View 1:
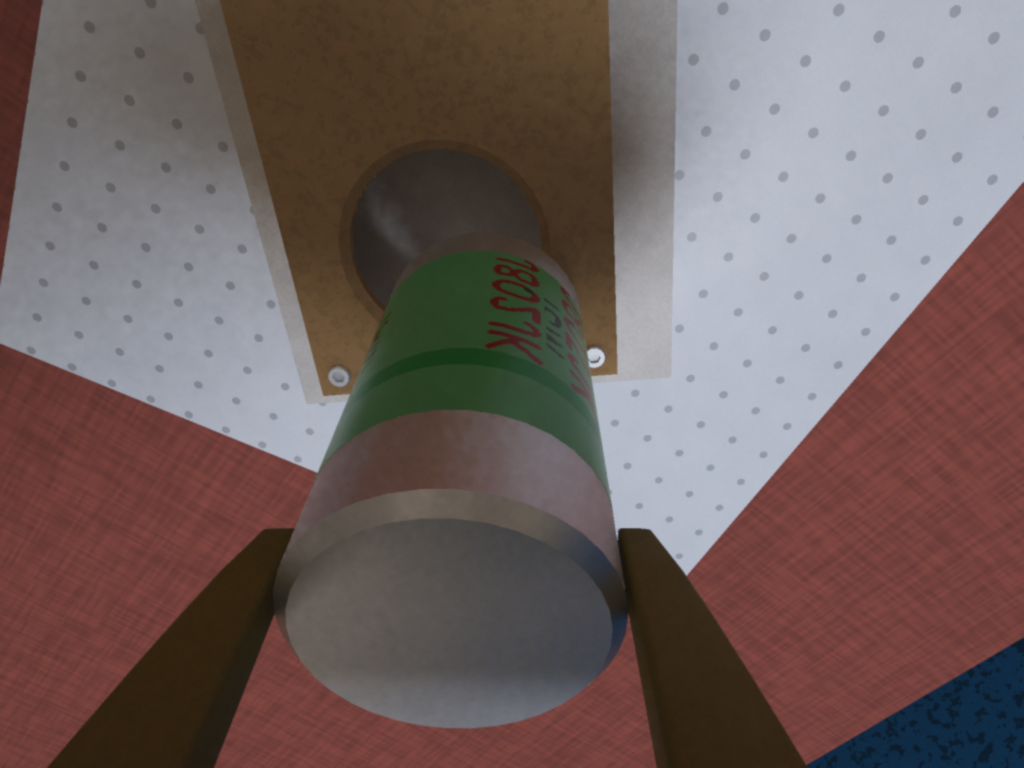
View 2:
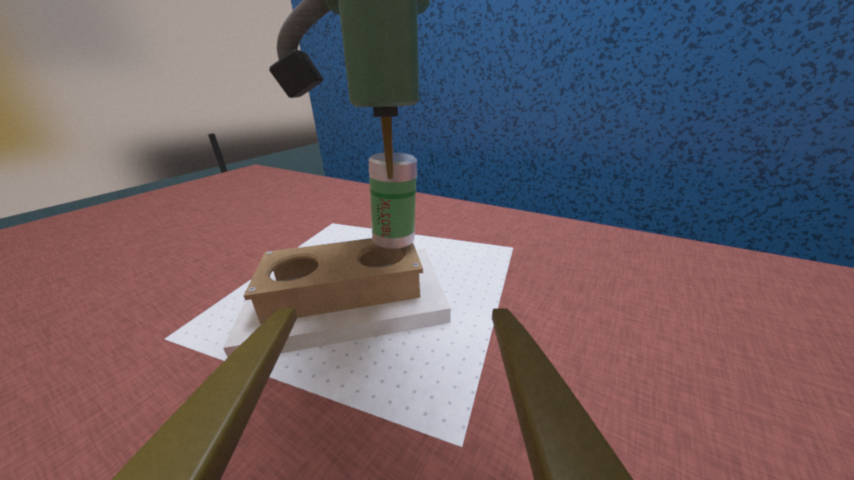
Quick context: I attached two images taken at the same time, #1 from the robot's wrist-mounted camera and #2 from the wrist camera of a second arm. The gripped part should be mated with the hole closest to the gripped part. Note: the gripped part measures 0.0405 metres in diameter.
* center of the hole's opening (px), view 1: (444,251)
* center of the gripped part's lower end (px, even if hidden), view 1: (485,320)
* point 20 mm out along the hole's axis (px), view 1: (432,281)
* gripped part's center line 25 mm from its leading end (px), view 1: (478,382)
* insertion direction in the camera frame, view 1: [0.02, -0.46, 0.89]
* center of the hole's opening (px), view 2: (381,254)
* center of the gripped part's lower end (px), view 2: (393,239)
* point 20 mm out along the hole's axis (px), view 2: (379,235)
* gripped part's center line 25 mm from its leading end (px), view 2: (393,215)
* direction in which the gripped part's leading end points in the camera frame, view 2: [-0.04, 0.89, 0.45]
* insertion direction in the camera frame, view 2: [0.05, 0.88, 0.47]
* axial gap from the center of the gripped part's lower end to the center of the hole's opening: 9 mm
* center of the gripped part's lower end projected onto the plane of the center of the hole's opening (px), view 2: (394,248)
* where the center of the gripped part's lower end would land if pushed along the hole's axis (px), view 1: (488,305)

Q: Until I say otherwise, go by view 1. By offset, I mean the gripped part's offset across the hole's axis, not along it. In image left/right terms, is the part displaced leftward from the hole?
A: No

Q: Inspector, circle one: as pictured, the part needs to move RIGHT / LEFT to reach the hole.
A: Left

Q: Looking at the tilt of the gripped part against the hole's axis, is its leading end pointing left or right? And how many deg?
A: 2° left

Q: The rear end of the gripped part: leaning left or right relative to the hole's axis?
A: right

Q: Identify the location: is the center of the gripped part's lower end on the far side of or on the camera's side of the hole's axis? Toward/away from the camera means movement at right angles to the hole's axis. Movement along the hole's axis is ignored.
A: far side

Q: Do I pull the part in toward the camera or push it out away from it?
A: Pull it in toward the camera, 9 mm.

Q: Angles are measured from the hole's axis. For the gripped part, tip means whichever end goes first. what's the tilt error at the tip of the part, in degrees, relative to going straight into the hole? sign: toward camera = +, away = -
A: +5°

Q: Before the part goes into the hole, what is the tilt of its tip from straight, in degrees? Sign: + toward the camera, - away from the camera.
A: +5°
